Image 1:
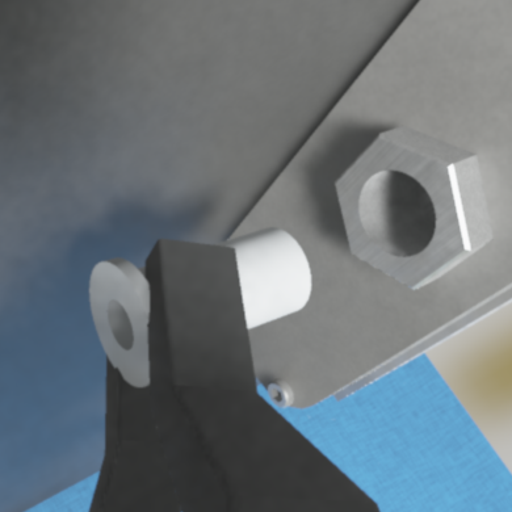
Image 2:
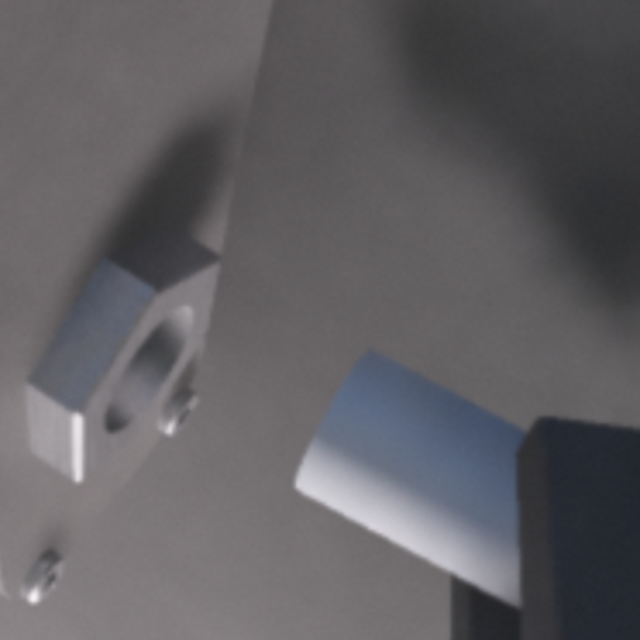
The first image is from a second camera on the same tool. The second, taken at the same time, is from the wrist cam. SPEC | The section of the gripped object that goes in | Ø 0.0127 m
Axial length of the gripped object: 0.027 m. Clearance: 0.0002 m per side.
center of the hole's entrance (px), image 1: [395, 214]
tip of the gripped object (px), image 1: [279, 269]
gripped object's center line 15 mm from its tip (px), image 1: [193, 299]
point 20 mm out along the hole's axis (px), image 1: [295, 256]
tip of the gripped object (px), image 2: [334, 418]
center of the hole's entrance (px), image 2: [149, 370]
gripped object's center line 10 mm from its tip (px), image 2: [444, 477]
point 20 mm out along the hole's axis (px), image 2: [340, 494]
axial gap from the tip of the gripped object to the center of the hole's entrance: 1.68 cm
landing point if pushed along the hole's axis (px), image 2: [164, 309]
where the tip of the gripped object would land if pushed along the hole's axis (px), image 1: [359, 235]
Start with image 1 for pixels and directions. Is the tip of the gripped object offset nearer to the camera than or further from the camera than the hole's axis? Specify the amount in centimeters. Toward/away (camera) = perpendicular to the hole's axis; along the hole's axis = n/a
further, 0.79 cm
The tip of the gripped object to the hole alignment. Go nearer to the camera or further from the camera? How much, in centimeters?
nearer, 0.79 cm
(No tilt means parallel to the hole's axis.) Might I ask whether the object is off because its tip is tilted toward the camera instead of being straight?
Yes
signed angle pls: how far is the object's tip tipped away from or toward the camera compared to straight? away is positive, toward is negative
-3°
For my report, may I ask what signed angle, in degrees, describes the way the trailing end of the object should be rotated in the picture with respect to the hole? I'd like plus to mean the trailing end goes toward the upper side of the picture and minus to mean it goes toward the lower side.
-4°
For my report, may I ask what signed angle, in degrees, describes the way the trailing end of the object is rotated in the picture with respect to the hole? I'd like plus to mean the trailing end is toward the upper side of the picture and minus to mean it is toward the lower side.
+4°
